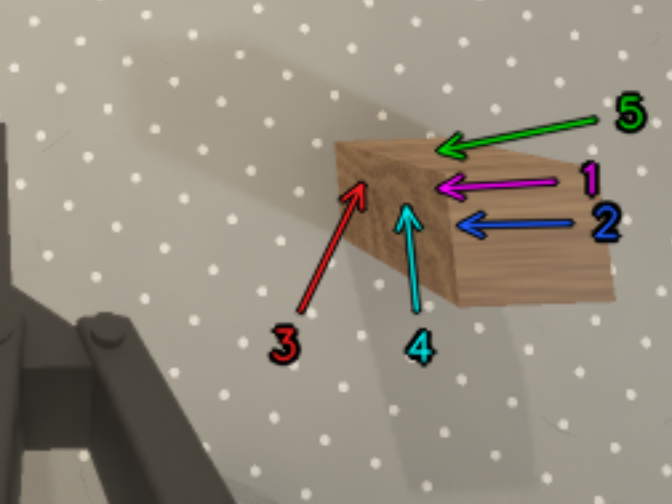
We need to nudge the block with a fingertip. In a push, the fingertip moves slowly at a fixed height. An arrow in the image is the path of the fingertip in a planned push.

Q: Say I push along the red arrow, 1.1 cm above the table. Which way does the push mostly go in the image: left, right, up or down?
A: up

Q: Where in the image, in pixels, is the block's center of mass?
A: (452, 208)

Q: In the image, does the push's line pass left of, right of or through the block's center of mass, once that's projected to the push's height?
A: Left of it

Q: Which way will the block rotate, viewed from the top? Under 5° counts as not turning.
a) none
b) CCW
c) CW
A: c
